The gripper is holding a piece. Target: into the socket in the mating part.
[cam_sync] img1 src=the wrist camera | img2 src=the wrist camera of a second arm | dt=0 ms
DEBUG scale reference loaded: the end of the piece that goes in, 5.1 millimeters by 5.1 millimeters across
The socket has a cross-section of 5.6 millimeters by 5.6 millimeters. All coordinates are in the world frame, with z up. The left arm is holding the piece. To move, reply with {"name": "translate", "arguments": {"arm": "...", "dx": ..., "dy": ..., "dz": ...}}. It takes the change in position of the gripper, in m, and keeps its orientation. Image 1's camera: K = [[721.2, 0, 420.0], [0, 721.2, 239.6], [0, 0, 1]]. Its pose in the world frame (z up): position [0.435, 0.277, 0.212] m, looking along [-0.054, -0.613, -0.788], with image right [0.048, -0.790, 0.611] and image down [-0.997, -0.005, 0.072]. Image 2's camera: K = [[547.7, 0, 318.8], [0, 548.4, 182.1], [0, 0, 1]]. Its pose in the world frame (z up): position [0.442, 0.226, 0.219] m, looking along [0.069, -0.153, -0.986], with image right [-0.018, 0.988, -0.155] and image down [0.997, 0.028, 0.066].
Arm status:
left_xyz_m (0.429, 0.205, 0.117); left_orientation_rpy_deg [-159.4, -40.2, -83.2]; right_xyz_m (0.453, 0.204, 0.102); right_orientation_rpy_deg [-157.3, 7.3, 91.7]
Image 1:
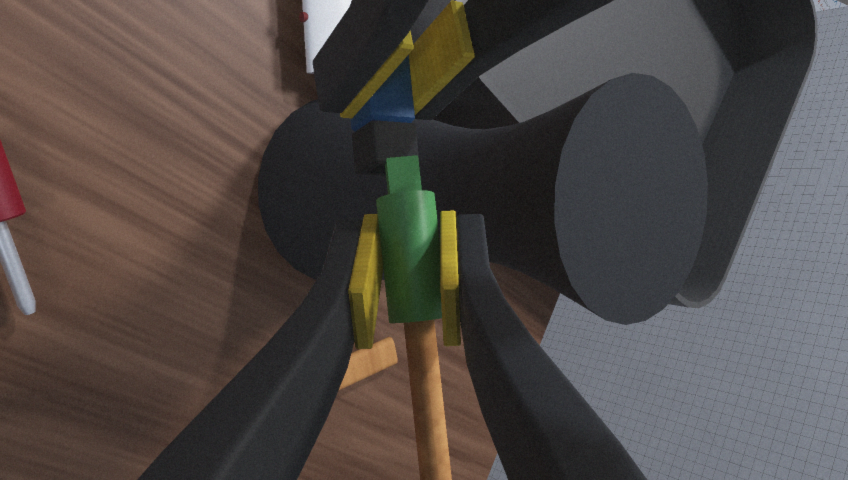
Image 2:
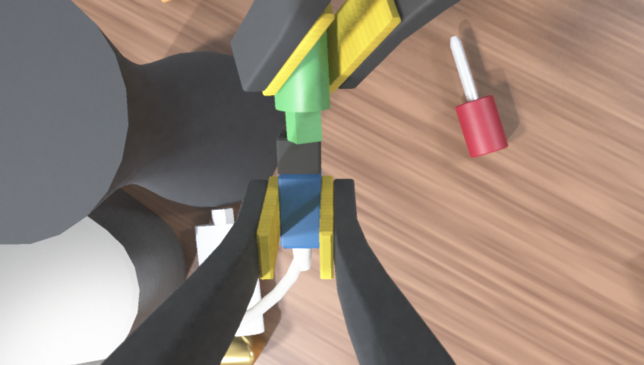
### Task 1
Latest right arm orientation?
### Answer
[-157.3, 7.3, 91.7]

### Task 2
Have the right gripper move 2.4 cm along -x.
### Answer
{"name": "translate", "arguments": {"arm": "right", "dx": -0.024, "dy": 0.000, "dz": 0.000}}

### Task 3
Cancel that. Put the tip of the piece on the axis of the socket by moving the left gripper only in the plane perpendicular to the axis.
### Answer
{"name": "translate", "arguments": {"arm": "left", "dx": -0.002, "dy": -0.003, "dz": -0.007}}
